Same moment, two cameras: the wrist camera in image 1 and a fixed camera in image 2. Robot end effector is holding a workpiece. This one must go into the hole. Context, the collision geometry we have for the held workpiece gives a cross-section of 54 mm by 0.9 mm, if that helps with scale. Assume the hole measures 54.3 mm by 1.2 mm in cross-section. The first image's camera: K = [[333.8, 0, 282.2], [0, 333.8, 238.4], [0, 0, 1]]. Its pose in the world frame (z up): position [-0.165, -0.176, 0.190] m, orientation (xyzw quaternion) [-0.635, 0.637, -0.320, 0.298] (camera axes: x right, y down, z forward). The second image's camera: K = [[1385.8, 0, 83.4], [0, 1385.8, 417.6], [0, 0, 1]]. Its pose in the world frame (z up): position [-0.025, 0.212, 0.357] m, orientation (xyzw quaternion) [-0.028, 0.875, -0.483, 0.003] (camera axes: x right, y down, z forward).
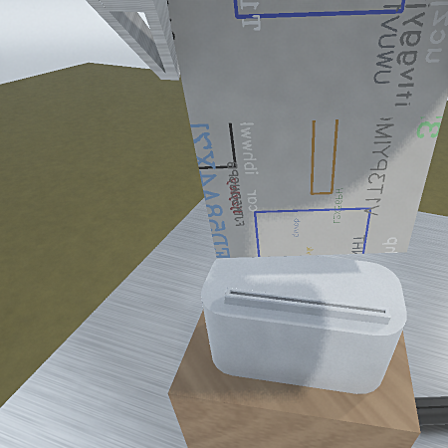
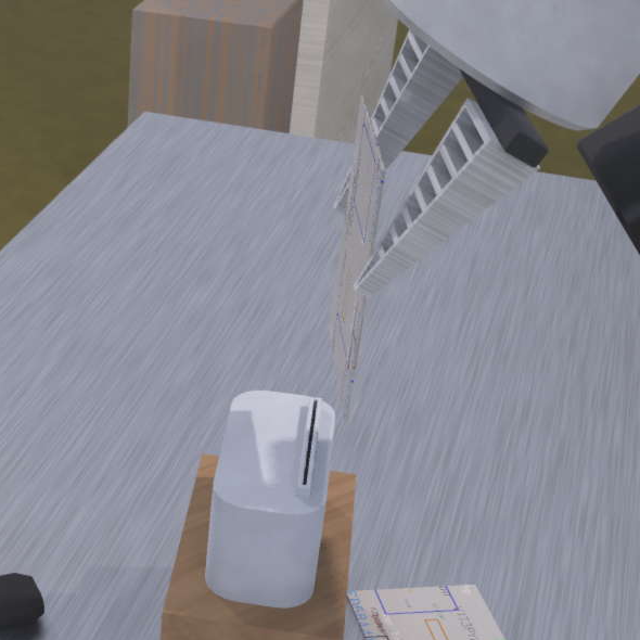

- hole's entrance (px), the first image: (305,301)
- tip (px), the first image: (311,254)
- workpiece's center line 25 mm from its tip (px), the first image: (314,175)
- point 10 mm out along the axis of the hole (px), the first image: (308,280)
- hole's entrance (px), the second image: (310,439)
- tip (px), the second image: (337,374)
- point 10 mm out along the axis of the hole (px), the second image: (313,414)
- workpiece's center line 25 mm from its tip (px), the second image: (347,309)
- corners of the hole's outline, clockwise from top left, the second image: (313,400), (317,401), (306,482), (303,482)
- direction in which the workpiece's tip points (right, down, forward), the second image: [-0.01, 0.82, 0.58]
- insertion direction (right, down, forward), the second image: [-0.02, 0.85, 0.53]
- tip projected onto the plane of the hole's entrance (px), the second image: (328,441)
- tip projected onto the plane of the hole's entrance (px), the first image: (305,314)
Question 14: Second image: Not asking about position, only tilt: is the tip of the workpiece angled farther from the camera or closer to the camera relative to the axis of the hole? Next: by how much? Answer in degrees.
3° farther
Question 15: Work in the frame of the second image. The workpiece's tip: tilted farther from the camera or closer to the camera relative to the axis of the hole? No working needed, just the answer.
farther
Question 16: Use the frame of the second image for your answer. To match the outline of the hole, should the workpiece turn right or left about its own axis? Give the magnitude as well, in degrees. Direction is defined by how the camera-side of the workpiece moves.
9° left
